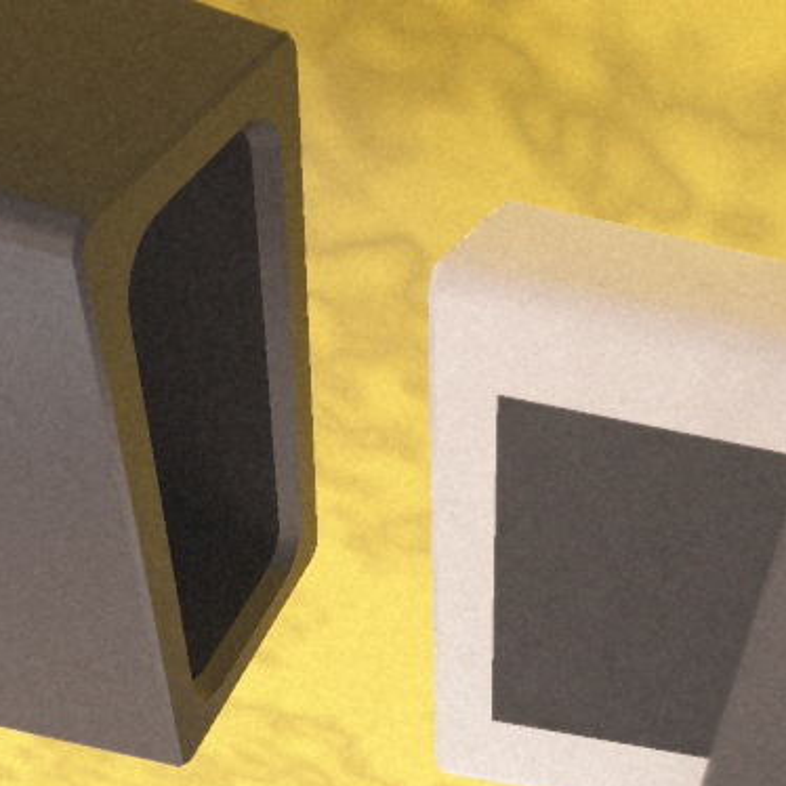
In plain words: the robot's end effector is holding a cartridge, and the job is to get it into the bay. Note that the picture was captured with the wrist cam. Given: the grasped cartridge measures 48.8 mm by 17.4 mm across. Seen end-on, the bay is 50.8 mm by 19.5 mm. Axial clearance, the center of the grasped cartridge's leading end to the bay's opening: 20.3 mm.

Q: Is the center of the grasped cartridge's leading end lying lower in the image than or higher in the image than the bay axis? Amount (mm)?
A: 0.1 mm higher

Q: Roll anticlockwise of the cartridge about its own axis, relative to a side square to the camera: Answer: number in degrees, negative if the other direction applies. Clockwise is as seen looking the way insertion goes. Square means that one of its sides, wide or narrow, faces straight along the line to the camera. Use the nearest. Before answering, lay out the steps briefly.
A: Across its leading end, its midline runs from (467, 714) to (469, 232)
Square to the camera, that would run from (411, 781) to (525, 228)
So it's rolled about 34° anticlockwise
Final answer: 34

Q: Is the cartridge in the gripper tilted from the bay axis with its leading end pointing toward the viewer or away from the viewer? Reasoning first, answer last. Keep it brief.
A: If it were straight, the cartridge would be seen about 80° from end-on
It's seen about 74° from end-on
Its rear end leans 80 - 74 = 6° toward the viewer, so its leading end points away from the viewer
Final answer: Away

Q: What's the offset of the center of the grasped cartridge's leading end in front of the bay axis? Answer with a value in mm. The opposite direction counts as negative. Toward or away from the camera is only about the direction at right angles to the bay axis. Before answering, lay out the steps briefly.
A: Leading end at (468, 503), bay at (234, 439)
Gap along the axis ≈ 20.3 mm
Pushed straight in, it lands at (211, 431)
Its miss has a component of 24.1 px toward the viewer
Scale that way ≈ 4.75 px/mm
Offset = 24.1 / 4.75 = 5.1 mm
Final answer: 5.1

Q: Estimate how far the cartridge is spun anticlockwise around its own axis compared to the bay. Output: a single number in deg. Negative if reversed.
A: -13

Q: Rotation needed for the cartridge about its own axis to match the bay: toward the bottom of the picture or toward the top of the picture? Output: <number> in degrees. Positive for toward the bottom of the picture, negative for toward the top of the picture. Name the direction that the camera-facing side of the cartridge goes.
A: 13

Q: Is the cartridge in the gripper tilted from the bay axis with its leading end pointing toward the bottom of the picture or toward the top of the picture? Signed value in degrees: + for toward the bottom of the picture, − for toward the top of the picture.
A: 5
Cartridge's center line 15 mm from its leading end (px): (647, 537)
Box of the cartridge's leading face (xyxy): [427, 200, 505, 772]
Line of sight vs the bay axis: 71 degrees
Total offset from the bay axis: 5.1 mm
